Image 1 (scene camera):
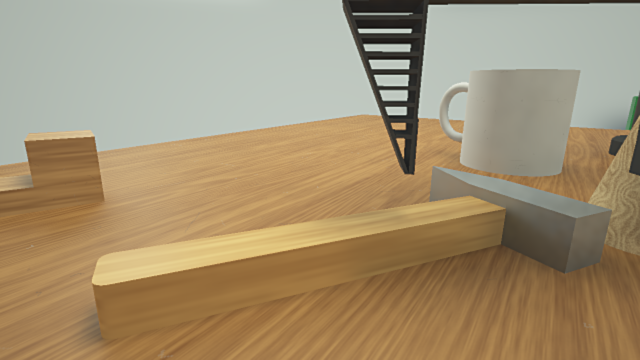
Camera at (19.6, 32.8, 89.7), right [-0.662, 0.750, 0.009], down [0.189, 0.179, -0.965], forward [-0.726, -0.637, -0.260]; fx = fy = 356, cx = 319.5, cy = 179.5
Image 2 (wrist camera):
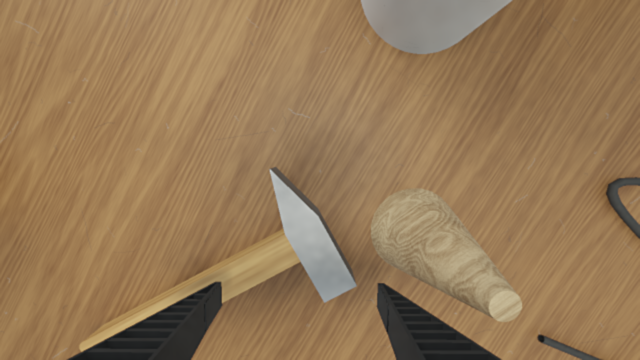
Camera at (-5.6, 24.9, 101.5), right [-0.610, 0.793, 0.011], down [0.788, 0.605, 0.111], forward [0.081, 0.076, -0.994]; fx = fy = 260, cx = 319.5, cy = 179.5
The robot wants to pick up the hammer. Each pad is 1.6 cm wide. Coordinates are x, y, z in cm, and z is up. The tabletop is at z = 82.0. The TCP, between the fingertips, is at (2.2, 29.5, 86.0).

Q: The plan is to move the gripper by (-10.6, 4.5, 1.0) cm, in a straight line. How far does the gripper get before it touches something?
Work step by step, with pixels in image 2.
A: Path of the gripper's tip: (299, 294) to (473, 210)
Height above the table: 4.0 cm to 5.1 cm
After 1.6 cm, a finger hits the cone at (454, 297).
Answer: About 1.6 cm

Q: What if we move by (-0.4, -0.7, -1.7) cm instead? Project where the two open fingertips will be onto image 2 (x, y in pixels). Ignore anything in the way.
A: (225, 269) and (366, 270)
